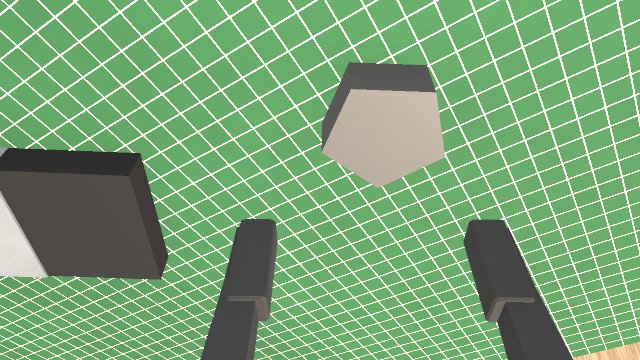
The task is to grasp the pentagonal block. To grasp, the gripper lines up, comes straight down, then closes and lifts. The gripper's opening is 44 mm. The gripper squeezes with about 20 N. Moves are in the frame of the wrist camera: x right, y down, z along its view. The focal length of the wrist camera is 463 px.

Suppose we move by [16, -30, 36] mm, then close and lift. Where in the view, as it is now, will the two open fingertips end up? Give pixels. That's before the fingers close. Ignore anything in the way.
[338, 122] and [480, 122]

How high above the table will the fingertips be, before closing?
4 mm

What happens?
A finger hits the pentagonal block on the way in.
